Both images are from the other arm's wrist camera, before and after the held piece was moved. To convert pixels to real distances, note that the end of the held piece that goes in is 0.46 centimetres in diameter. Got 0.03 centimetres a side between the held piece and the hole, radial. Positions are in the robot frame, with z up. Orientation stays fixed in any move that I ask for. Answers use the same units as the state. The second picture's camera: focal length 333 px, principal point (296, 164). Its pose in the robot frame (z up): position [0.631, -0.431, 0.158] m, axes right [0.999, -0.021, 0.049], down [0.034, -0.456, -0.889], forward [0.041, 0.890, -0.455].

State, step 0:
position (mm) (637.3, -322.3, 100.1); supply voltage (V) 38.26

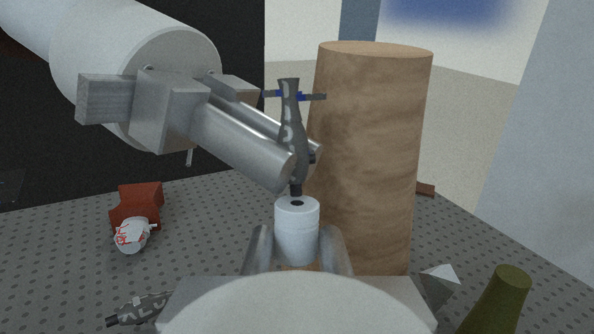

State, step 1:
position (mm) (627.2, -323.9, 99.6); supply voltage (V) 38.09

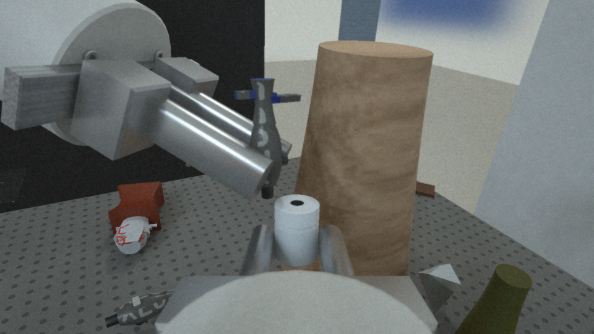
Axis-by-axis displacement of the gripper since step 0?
(-10.1, -1.6, -0.5)
